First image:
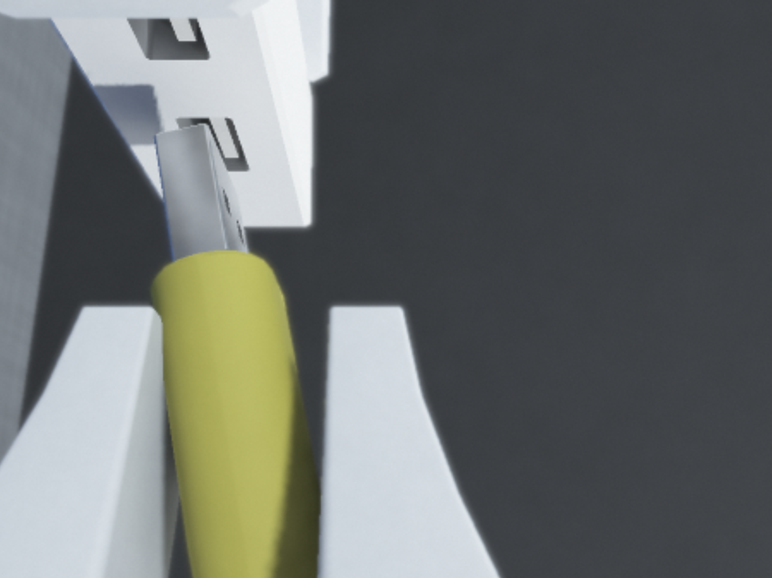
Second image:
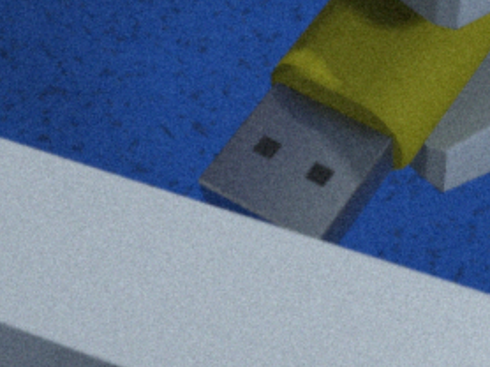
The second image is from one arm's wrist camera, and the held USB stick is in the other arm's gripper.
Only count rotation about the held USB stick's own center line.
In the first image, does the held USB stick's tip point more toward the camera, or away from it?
Away

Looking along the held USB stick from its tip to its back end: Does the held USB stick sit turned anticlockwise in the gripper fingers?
No

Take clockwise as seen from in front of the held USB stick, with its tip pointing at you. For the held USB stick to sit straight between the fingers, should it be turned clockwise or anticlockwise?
Anticlockwise

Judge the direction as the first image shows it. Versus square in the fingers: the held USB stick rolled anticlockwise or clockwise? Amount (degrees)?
Anticlockwise, 4.3°

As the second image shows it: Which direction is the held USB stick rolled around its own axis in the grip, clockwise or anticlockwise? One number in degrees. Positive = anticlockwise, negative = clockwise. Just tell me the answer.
-4.3
